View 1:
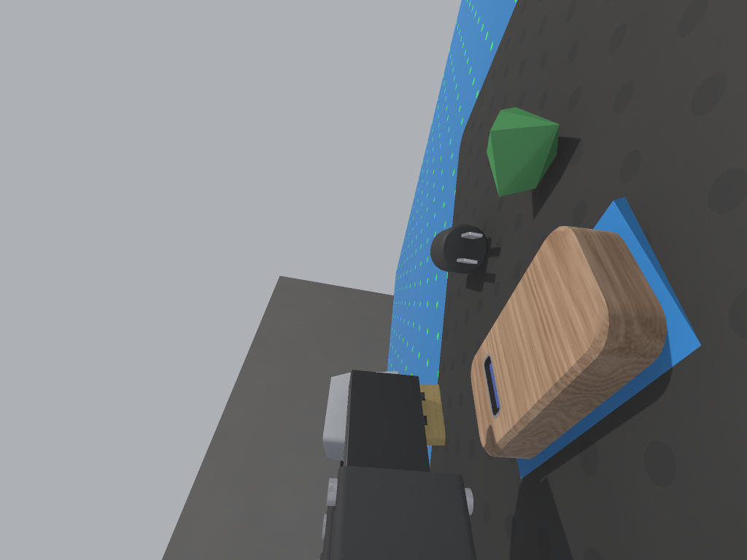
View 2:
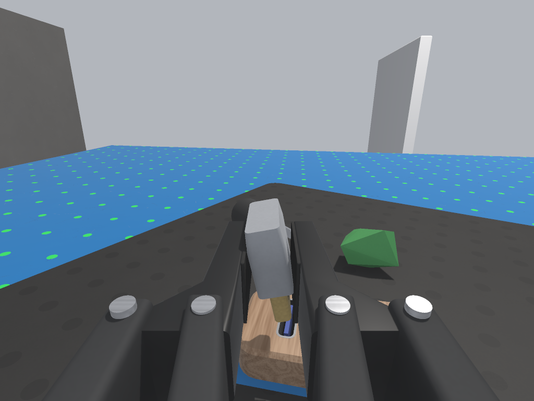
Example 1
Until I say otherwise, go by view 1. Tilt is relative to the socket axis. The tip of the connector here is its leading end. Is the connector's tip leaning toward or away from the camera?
It's leaning toward the camera.
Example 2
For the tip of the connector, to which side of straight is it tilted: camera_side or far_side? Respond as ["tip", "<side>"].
["tip", "camera_side"]
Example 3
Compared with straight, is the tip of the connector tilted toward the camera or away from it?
The tip is tilted 10° toward the camera.
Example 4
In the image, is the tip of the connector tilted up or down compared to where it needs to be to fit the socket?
up
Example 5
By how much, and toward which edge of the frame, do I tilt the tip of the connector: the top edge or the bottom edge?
5° toward the bottom edge
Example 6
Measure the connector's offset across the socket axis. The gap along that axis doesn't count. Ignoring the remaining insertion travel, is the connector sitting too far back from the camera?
No.
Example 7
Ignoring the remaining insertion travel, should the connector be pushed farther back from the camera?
Yes.
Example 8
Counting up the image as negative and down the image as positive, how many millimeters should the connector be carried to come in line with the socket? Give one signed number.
-10 mm
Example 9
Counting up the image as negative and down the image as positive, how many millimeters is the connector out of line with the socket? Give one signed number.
+10 mm
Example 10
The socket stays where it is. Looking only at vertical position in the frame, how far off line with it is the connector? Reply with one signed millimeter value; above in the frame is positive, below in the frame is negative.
-10 mm
